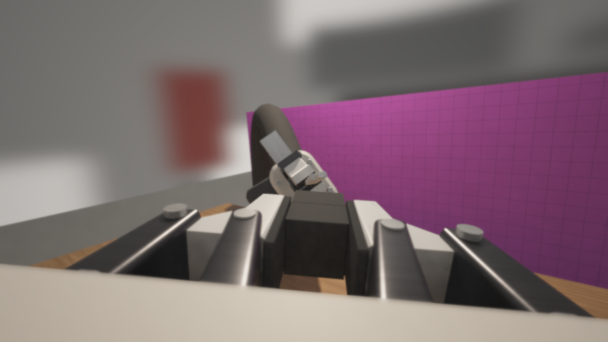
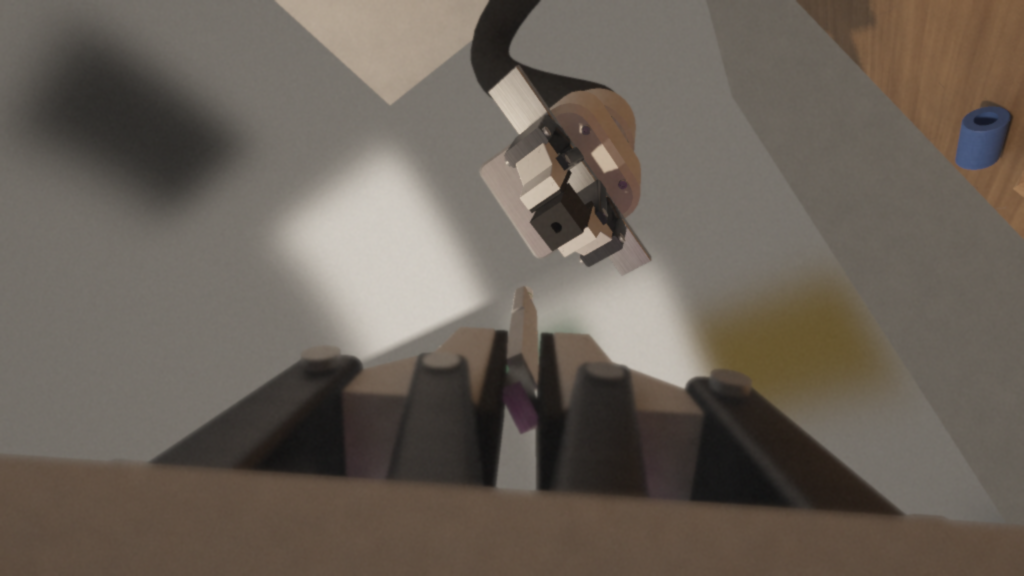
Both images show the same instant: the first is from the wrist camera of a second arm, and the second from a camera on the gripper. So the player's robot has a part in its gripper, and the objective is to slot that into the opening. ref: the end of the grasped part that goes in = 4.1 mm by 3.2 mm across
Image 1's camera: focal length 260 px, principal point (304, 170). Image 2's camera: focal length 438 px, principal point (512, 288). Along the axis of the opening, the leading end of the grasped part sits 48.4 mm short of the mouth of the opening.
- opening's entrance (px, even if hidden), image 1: (318, 213)
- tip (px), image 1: (321, 173)
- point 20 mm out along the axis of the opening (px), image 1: (319, 194)
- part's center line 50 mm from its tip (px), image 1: (312, 181)
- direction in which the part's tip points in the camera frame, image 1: [0.06, -0.11, -0.99]
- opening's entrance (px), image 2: (556, 227)
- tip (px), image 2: (526, 292)
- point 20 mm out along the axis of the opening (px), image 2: (547, 249)
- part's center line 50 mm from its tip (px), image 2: (523, 352)
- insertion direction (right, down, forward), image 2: [0.24, -0.52, 0.82]
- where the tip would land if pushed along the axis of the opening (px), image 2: (552, 230)
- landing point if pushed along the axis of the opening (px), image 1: (318, 208)
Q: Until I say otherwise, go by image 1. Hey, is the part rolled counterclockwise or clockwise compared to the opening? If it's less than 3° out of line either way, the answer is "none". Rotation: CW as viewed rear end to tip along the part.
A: clockwise
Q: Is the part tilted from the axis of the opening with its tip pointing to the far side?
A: no
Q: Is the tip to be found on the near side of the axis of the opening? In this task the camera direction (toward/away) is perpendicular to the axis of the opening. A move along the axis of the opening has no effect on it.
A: yes
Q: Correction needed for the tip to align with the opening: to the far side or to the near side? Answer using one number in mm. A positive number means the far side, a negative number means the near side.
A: 1.9
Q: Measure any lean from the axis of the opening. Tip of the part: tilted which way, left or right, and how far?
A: 7.0° to the right
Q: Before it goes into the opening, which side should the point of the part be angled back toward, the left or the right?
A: It should be angled back toward the left.
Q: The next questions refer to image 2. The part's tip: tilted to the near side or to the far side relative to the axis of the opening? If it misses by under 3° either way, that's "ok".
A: far side
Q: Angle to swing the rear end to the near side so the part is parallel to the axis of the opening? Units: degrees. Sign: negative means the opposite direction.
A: -21.1
